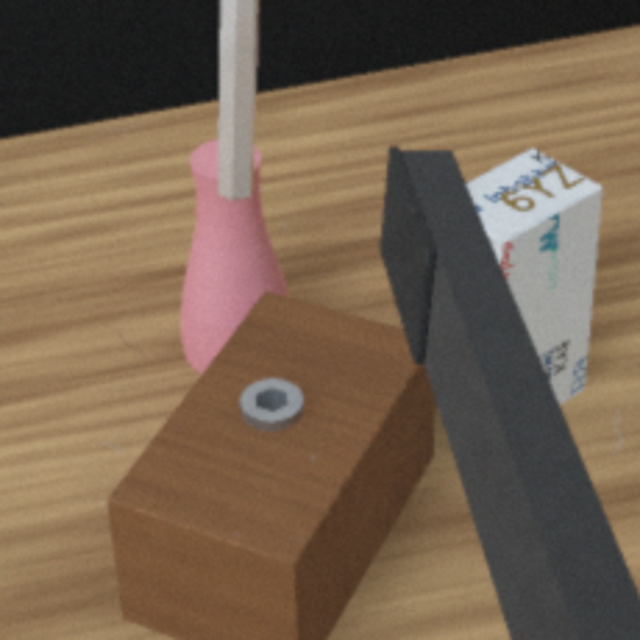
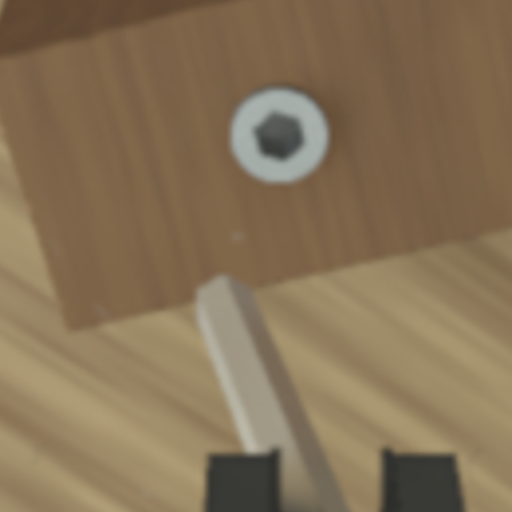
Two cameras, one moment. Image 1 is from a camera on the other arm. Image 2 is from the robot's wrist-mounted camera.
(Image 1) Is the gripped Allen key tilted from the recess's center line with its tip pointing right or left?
Left

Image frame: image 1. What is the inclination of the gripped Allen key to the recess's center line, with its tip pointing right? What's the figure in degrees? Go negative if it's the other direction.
-4

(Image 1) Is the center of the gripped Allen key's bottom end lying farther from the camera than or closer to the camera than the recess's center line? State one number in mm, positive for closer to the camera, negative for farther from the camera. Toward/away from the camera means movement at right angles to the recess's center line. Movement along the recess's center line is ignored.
5

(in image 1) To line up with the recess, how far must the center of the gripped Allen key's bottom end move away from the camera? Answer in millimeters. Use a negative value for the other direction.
5

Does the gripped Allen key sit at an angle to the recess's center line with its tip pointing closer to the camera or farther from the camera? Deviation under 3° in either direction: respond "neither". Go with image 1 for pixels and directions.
Closer

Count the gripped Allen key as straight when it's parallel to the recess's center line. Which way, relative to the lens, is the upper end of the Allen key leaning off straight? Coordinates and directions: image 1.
Away from the lens

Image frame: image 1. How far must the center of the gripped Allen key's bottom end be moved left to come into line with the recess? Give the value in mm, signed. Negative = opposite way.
-4

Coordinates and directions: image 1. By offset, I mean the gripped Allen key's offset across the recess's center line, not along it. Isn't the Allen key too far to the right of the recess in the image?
No

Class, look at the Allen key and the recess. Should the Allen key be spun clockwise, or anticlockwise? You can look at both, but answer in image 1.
anticlockwise

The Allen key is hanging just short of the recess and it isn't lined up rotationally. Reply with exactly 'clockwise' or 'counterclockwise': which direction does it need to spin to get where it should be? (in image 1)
counterclockwise
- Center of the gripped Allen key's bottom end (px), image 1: (235, 193)
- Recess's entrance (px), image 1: (271, 399)
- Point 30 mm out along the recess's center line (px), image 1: (265, 277)
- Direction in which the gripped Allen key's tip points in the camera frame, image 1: [0.02, 0.88, 0.47]
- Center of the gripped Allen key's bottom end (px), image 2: (223, 301)
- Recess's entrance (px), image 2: (279, 136)
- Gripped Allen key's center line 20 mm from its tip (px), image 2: (253, 374)
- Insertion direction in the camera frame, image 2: [-0.01, -0.50, 0.87]
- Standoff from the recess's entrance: 52 mm
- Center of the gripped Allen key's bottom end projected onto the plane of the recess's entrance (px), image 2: (229, 135)
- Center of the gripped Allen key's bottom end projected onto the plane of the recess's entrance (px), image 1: (249, 417)
